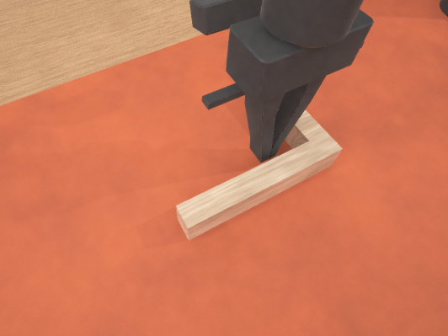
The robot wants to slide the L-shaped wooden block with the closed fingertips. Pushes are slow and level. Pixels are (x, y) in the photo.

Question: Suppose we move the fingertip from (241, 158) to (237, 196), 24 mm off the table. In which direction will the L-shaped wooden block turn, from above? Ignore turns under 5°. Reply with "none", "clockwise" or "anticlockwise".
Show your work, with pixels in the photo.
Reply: In the photo, it goes mostly down.
The center of mass is at (270, 155). Projected to the push's height, it's at (272, 150).
The push's line passes left of the center of mass.
Pushing down, left of the center of mass, turns it counterclockwise.
Answer: anticlockwise
